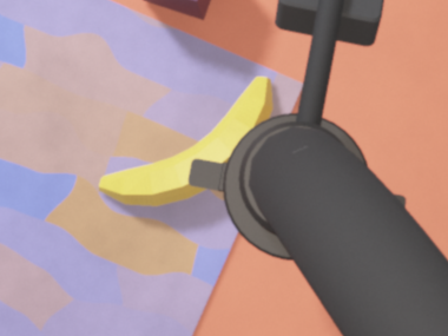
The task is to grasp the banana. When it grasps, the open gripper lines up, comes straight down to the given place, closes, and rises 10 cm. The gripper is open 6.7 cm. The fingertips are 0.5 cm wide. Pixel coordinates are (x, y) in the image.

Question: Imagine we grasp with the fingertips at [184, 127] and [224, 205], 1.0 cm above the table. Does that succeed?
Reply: Yes
